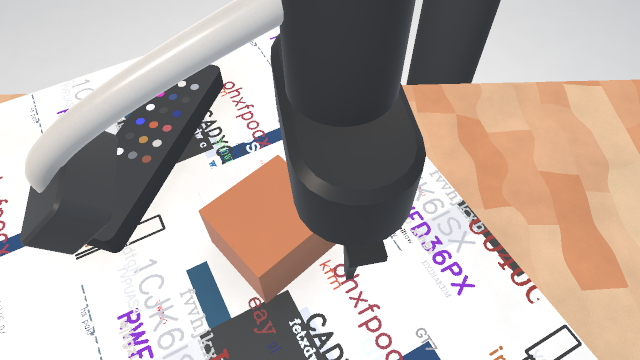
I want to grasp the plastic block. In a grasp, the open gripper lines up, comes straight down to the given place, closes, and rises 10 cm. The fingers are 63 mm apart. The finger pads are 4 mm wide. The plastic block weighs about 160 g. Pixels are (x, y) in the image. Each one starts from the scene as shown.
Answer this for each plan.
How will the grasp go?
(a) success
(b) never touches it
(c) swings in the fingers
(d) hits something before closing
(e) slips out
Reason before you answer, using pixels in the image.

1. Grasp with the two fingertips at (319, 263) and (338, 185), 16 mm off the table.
Way in: clear.
The fingers overlap it by 28 mm from their tips.
They meet a corner or a slope.
That's too steep for friction to hold.
Answer: e

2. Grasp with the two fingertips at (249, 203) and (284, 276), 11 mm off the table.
Way in: a finger hits the plastic block at (277, 257).
Answer: d
